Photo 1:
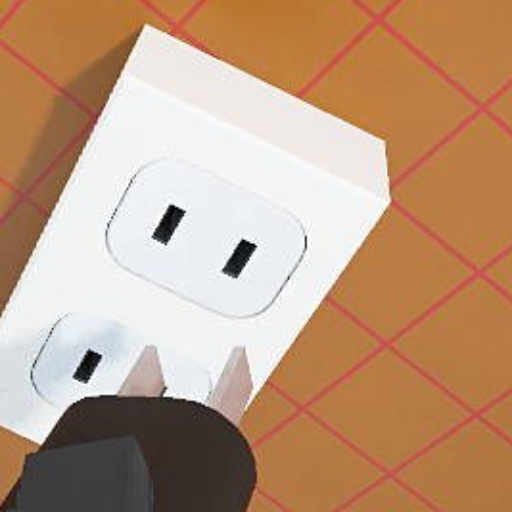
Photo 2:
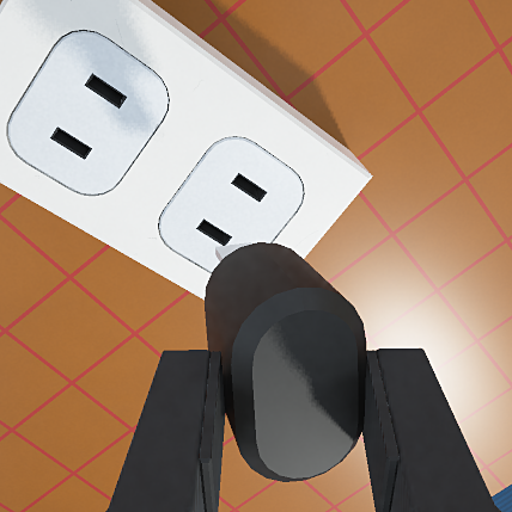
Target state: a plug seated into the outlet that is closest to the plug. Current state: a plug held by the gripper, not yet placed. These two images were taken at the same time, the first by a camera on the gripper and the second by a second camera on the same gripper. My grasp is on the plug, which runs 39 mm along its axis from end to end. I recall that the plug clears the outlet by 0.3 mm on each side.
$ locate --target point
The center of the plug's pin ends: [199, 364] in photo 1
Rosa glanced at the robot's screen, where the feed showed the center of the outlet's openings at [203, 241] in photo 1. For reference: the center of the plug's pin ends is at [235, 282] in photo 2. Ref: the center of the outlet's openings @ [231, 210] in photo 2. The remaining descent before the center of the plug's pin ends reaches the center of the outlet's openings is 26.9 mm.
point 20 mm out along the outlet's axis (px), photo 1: [186, 323]
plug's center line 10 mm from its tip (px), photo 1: [176, 411]
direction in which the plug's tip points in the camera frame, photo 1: [0.33, -0.29, 0.90]
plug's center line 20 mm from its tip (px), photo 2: [264, 329]
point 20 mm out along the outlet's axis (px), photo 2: [239, 251]
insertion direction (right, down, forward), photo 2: [-0.13, -0.40, 0.91]
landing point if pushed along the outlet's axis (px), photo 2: [225, 221]
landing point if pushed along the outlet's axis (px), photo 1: [221, 247]

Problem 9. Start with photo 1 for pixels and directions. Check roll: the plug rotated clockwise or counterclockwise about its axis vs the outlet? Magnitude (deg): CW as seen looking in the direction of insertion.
39° counterclockwise

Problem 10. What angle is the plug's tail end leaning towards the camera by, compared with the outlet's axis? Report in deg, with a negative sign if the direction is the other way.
4

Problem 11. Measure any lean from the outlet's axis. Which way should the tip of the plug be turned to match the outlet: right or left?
Left

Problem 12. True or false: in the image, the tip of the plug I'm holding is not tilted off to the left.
True
